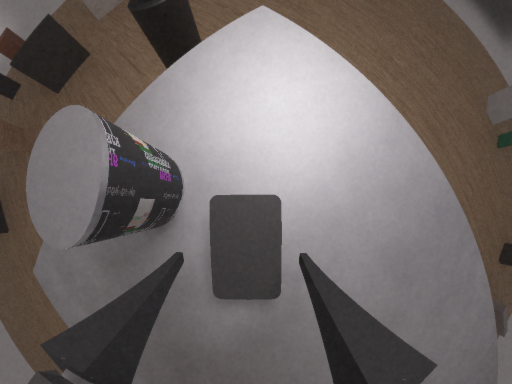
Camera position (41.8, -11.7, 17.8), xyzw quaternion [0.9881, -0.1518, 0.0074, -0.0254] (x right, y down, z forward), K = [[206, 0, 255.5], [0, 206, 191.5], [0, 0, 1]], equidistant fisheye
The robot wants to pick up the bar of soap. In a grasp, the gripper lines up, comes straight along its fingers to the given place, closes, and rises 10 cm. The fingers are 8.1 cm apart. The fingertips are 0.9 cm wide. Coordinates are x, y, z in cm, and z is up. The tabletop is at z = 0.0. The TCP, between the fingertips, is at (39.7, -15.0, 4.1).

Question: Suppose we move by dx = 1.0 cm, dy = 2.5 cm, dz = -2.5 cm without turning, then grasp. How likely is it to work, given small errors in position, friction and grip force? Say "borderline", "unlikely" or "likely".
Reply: likely

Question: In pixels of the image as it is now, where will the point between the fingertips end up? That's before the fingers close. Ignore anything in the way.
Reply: (245, 216)

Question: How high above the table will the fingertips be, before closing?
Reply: 1.5 cm

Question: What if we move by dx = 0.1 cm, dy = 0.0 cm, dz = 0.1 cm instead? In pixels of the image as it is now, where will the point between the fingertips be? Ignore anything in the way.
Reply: (241, 259)

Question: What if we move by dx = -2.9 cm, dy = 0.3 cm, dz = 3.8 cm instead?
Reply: (181, 285)

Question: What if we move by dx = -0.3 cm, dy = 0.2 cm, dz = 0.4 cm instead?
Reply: (234, 258)

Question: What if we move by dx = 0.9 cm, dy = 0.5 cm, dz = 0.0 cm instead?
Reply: (250, 248)

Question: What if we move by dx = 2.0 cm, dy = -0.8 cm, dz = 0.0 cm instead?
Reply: (272, 261)
